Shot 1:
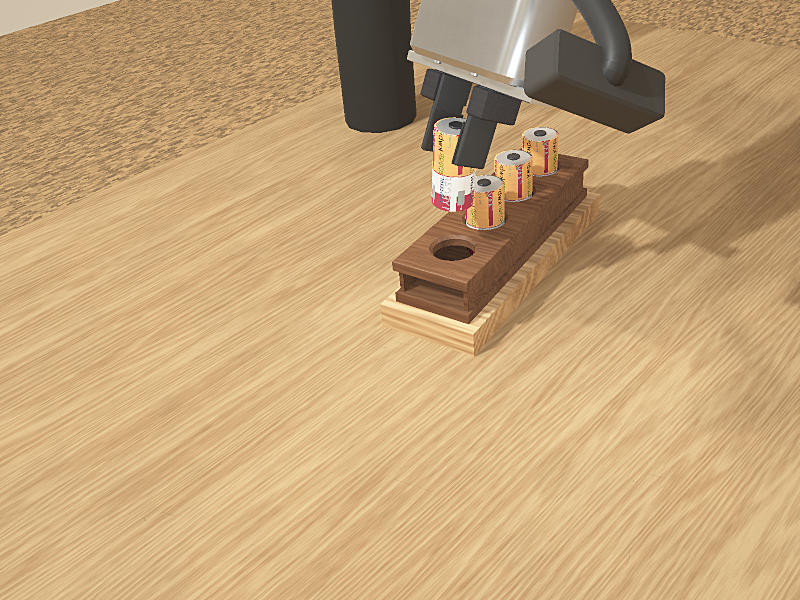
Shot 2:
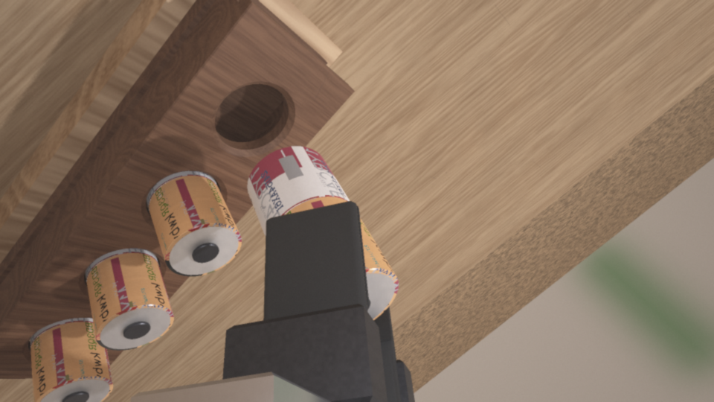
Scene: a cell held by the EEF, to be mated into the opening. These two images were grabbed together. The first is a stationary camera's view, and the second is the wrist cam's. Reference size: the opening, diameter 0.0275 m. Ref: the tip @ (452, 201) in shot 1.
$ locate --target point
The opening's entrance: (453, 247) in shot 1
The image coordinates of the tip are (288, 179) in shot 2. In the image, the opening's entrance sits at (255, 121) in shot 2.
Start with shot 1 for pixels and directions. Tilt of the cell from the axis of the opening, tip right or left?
left

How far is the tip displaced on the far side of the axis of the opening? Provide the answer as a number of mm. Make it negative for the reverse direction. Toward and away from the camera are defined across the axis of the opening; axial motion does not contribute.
0.6
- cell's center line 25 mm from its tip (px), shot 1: (454, 164)
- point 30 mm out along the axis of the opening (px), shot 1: (451, 206)
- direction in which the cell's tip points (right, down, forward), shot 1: [-0.01, 0.81, 0.59]
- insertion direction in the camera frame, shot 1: [0.08, 0.81, 0.57]
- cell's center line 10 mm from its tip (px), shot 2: (298, 200)
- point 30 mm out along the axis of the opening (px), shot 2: (287, 172)
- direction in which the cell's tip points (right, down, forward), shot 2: [-0.41, -0.64, 0.65]
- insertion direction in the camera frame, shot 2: [-0.48, -0.65, 0.59]
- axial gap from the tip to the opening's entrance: 33.0 mm
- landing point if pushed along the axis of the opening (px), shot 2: (252, 122)
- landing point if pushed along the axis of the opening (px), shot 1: (454, 246)
